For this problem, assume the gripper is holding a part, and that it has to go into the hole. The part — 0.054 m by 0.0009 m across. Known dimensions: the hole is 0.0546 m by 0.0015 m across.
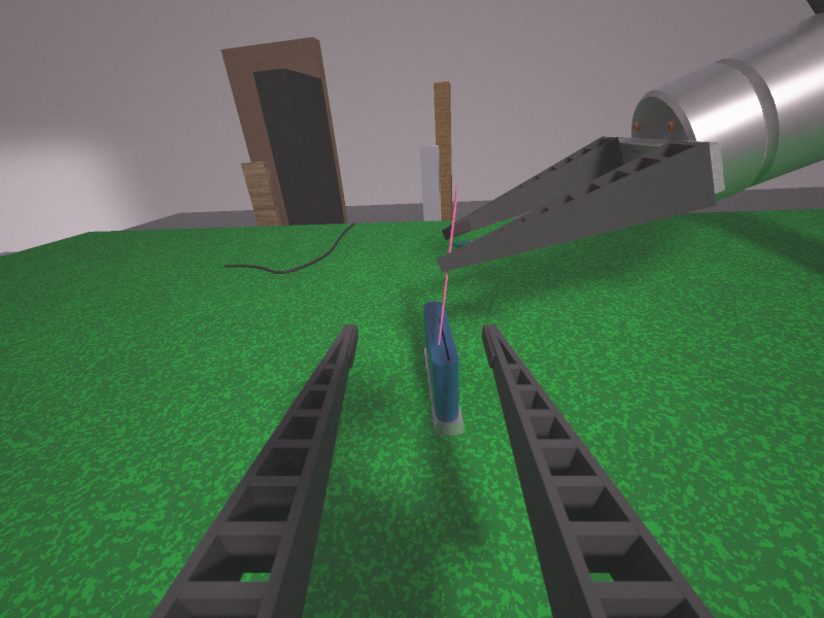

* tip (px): [440, 323]
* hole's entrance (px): [443, 336]
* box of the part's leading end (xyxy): [438, 307, 443, 344]
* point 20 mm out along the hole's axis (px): [442, 311]
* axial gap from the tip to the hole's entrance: 10.6 mm
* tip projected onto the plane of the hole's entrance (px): [441, 337]
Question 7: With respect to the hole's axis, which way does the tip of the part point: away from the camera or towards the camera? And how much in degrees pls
1° towards
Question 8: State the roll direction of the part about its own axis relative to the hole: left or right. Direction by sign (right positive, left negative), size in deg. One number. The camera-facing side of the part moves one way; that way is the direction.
-9
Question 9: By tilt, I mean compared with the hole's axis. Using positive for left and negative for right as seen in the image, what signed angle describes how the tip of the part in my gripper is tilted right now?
8°
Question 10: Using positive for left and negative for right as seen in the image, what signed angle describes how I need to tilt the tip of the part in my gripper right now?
-8°
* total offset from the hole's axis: 1.5 mm
